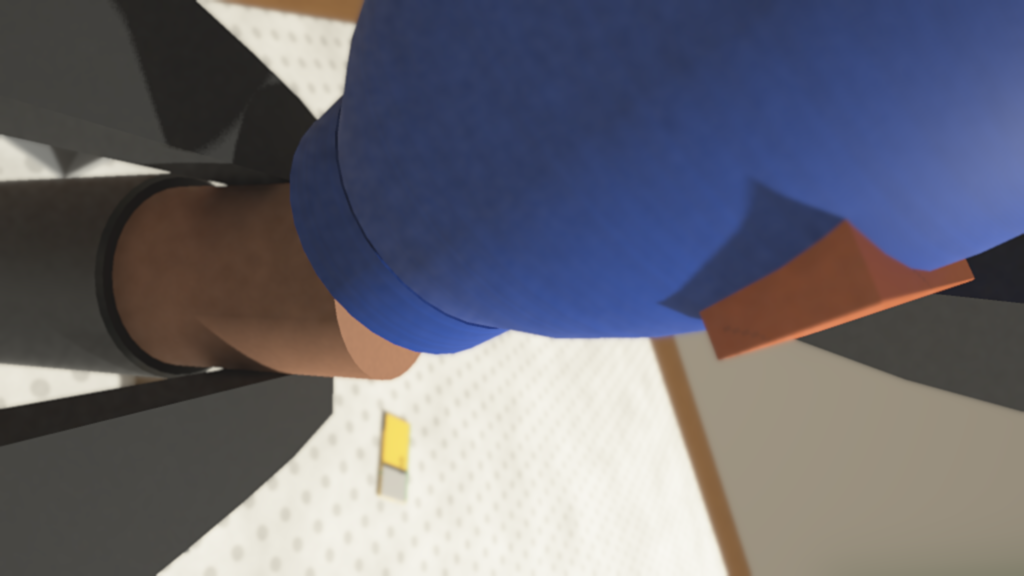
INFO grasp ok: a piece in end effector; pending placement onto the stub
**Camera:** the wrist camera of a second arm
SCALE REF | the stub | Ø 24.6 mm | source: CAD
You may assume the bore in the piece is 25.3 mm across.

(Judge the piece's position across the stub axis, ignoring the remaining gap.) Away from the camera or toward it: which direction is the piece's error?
Toward the camera.

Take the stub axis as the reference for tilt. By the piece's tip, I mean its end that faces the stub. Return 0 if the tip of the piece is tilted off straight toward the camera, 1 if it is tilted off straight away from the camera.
1

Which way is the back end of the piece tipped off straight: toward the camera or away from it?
The back end is tipped toward the camera.

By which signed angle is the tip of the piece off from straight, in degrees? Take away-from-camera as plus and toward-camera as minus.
+21°

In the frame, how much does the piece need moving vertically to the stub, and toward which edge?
6.3 mm, toward the bottom edge

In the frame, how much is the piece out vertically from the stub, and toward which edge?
6.3 mm, toward the top edge

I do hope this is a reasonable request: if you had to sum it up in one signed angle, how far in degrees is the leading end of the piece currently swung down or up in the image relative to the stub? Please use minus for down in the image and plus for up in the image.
-23°

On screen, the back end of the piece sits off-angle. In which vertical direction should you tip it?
Down
